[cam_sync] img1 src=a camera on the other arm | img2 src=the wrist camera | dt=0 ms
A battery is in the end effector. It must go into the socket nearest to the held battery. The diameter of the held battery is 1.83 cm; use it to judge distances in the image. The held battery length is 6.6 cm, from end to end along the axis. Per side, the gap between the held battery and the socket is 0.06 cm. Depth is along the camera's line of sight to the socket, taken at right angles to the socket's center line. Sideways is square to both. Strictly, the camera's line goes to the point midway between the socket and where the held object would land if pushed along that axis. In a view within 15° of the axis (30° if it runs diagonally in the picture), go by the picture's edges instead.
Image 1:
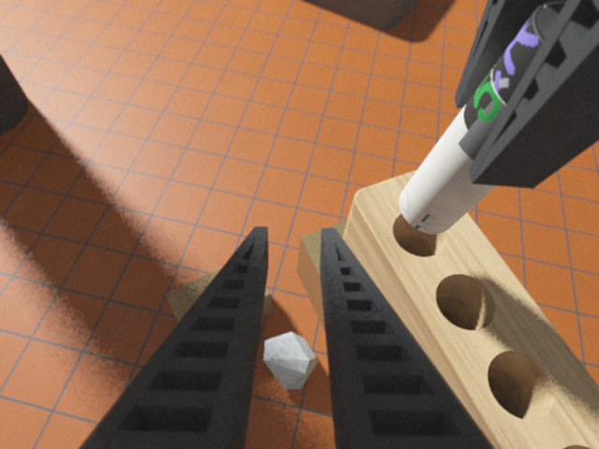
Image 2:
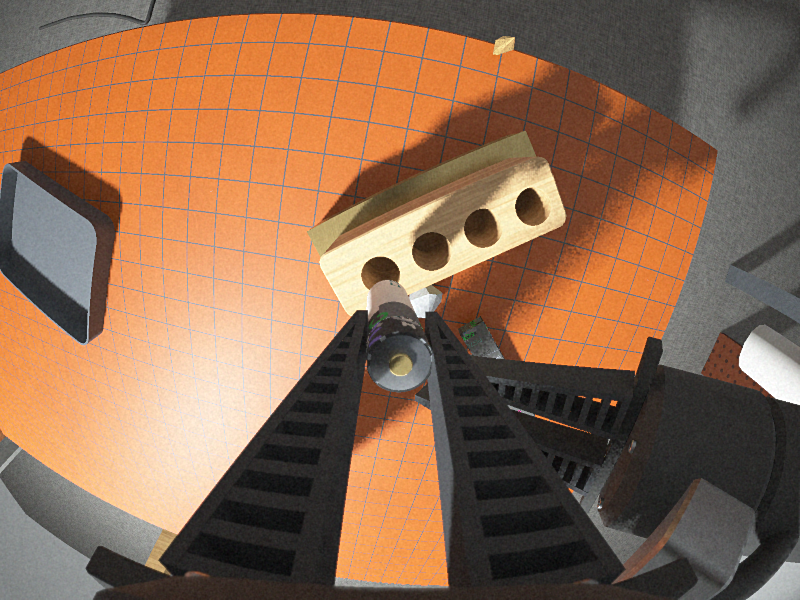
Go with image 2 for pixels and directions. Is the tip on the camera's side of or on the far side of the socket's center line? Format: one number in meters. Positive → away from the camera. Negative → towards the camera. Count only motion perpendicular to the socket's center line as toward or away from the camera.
+0.004

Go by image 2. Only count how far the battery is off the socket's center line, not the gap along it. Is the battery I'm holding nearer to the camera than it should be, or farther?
It's farther than it should be.

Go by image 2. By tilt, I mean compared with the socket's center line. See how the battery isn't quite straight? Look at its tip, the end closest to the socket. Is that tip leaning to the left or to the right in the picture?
Left

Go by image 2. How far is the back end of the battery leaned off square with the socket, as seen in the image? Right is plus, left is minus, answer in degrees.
4°

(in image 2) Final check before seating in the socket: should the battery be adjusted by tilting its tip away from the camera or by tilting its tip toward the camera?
It should be adjusted by tilting its tip 7° toward the camera.

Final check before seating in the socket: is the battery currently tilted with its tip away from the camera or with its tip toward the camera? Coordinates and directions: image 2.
It is tilted with its tip 7° away from the camera.

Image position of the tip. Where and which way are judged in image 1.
(427, 207)

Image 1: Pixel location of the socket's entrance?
(419, 232)

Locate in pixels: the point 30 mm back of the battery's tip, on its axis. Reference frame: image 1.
(478, 151)

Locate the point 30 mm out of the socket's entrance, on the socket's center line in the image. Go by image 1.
(448, 182)

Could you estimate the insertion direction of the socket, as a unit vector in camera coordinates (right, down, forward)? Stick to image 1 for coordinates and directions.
[-0.05, 0.54, 0.84]

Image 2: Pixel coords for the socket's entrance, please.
(380, 275)

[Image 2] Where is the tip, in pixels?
(387, 300)

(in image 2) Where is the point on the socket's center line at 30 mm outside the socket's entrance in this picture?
(376, 296)

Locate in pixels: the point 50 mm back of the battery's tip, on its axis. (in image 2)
(396, 342)

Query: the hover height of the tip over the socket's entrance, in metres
0.022 m

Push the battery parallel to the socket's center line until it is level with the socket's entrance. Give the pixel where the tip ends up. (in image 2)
(388, 284)

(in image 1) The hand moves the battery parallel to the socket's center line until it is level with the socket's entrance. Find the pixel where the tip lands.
(408, 242)
